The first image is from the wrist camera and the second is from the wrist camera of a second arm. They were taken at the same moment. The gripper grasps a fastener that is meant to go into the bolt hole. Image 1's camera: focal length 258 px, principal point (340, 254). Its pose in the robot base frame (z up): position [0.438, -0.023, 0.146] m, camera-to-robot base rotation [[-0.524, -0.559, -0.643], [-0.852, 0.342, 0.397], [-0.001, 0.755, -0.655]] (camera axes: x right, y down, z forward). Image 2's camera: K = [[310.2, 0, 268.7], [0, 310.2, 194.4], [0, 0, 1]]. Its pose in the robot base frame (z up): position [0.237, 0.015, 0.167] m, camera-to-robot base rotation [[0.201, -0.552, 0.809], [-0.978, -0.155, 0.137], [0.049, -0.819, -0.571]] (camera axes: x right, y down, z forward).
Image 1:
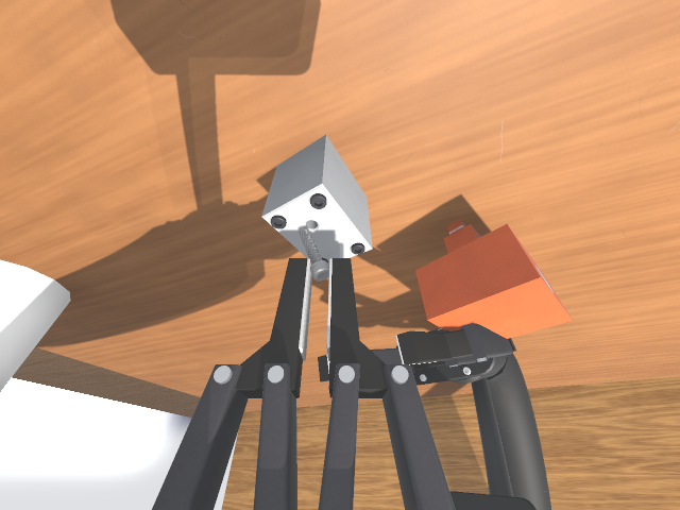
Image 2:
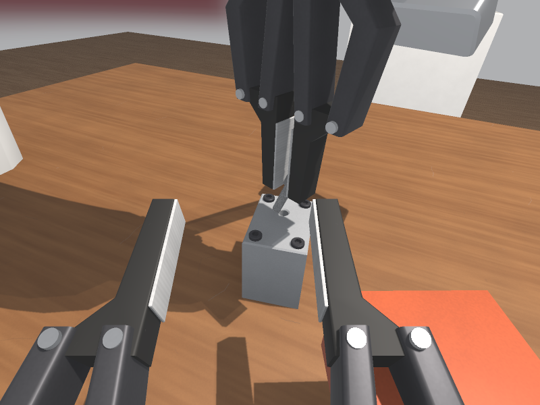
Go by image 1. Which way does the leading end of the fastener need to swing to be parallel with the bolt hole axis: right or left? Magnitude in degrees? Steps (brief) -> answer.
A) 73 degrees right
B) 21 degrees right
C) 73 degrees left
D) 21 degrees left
Leading end at (303, 231)
20 mm back along its center line: (317, 262)
If it were straight, that would be at (299, 265)
The difference has a component of 17.5 px right
At about 2.44 px/mm, that's 17.5 / 2.44 = 7.2 mm
Its back end leans asin(7.2 / 20) = 21° that way, so its leading end points left
Answer: B
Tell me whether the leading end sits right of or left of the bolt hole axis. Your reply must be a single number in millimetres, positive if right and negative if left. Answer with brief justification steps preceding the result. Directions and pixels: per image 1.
Leading end at (303, 231), bolt hole at (311, 225)
Gap along the axis ≈ 1.4 mm
Pushed straight in, it lands at (304, 229)
Its miss has a component of 7.1 px left
Scale that way ≈ 2.19 px/mm
Offset = 7.1 / 2.19 = 3.2 mm
Answer: -3.2
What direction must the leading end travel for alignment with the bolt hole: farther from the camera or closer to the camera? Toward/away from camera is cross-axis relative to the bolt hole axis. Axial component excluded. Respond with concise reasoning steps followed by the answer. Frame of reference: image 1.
Image 1: leading end at (303, 231), bolt hole at (311, 225)
Image 2: leading end at (276, 209), bolt hole at (283, 212)
Let g be the gap along the axis, d the offset away from image 1's camera, and s the offset to the right in image 1
s ≈ -3.2 mm
In image 1 it looks 2.9 mm out along the axis: 0.68 g + 0.73 d + 0.01 s = 2.9
In image 2 it looks 1.4 mm out along the axis: 0.79 g - 0.41 d - 0.46 s = 1.4
Solving: g = 1.3 mm, d = 2.8 mm
Answer: Closer
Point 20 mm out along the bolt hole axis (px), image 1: (307, 259)
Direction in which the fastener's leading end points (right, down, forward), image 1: [-0.36, -0.71, 0.61]
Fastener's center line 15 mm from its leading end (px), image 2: (285, 192)
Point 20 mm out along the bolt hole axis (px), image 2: (286, 182)
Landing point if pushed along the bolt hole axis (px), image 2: (276, 210)
